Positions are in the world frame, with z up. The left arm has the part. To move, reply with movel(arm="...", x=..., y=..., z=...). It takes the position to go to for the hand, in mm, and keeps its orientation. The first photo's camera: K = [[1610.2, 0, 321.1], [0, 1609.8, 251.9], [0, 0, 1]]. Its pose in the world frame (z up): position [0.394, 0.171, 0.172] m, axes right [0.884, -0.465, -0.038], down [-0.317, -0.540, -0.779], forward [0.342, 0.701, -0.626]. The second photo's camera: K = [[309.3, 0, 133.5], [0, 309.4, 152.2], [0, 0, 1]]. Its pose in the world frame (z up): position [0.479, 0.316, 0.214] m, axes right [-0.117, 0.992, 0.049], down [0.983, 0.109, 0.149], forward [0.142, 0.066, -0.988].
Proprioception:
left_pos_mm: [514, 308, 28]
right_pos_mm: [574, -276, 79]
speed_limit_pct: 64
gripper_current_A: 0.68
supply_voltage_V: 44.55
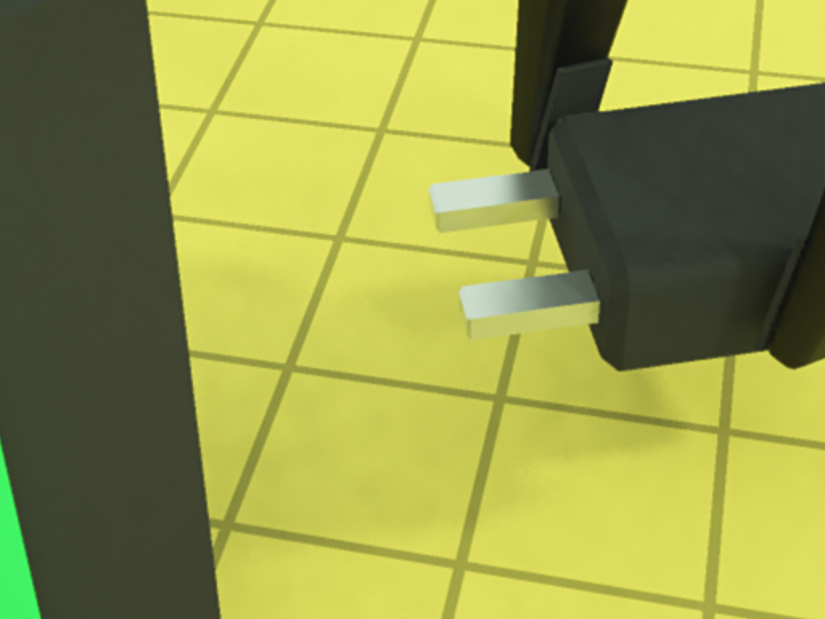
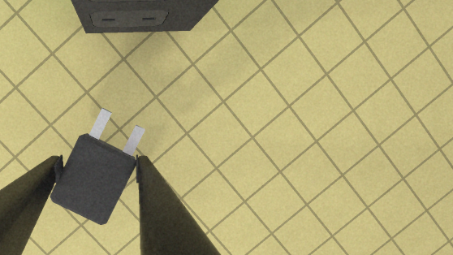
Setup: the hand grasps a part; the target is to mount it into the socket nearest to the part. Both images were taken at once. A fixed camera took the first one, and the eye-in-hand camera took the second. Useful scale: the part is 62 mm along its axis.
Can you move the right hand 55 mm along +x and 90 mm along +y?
movel(arm="right", x=629, y=-186, z=79)
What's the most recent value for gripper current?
0.68 A
